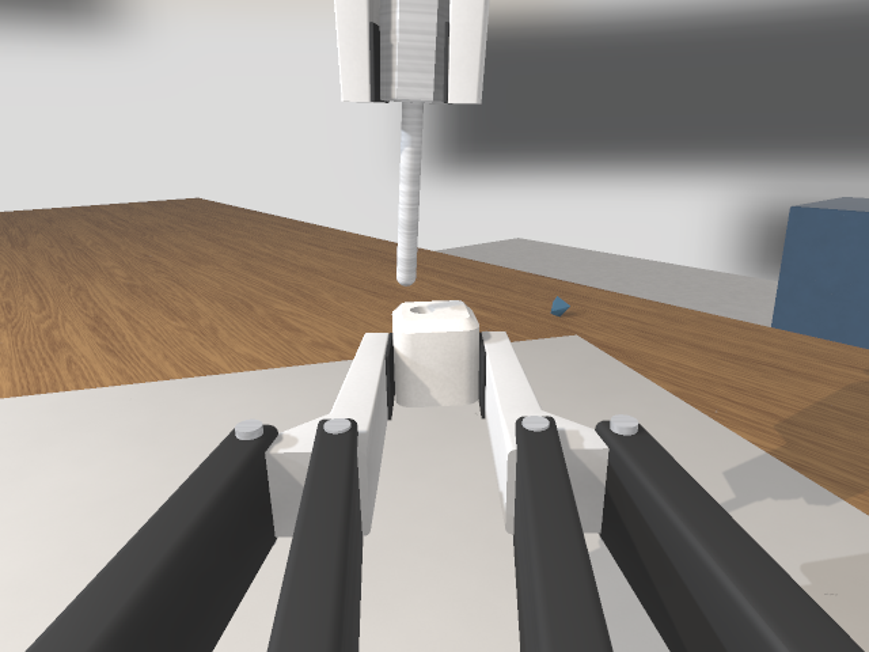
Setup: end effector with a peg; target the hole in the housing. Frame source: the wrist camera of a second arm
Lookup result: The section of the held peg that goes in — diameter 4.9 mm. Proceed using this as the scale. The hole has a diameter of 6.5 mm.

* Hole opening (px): (422, 309)
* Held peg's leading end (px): (405, 285)
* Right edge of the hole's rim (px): (435, 309)
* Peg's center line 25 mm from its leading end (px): (409, 183)
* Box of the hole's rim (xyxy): [410, 306, 435, 313]
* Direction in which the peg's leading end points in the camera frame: [-0.05, 0.94, 0.34]
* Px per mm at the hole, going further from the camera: 1.1
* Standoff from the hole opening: 6.6 mm
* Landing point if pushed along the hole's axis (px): (406, 311)
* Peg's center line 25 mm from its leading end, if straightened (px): (402, 183)

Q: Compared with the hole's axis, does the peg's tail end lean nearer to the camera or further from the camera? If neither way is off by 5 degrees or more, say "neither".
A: neither

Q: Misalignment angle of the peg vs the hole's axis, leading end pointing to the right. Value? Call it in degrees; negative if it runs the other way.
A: -4

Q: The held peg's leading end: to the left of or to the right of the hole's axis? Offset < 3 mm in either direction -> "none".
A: Left

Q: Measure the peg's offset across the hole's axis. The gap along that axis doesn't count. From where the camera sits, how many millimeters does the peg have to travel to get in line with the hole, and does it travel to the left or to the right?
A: 4.1 mm, to the right
